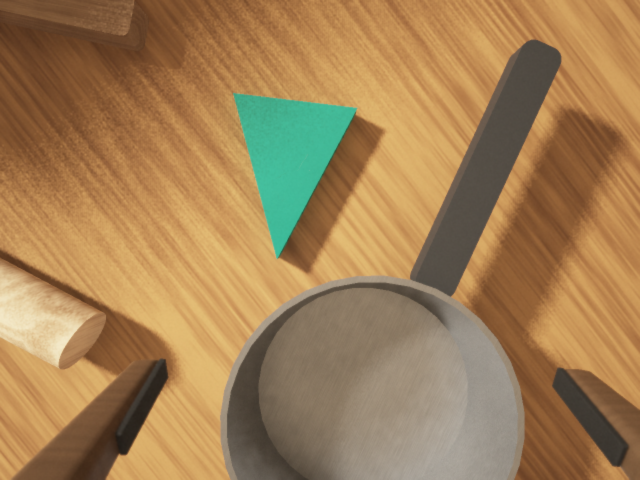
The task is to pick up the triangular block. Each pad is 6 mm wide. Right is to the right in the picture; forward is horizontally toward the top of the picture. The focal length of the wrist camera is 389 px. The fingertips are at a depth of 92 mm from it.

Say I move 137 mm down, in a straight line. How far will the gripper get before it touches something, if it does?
About 110 mm

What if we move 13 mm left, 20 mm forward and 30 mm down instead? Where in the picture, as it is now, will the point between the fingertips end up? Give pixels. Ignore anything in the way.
(309, 274)

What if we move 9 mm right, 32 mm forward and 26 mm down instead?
(381, 234)

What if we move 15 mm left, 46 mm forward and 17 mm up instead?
(289, 161)
